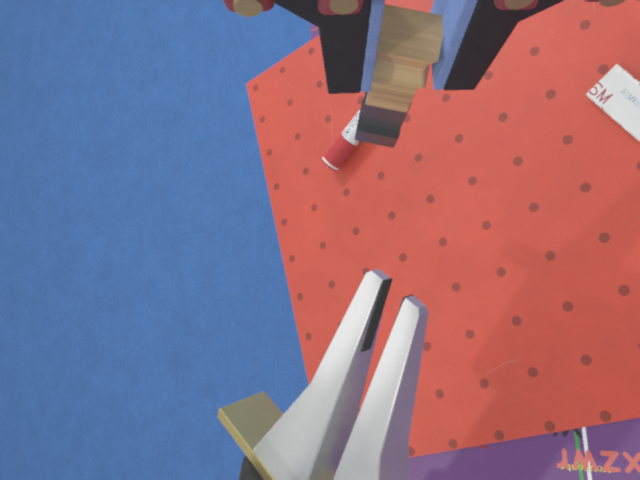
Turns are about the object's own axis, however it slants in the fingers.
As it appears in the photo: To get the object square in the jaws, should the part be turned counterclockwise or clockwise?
counterclockwise
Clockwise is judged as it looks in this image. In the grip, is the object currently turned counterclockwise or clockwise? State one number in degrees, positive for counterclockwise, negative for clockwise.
-13
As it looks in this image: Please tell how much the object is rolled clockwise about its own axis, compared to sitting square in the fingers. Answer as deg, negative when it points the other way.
13
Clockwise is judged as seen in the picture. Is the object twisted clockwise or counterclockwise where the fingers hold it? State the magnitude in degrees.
clockwise, 13 degrees
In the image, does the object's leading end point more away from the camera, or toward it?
away
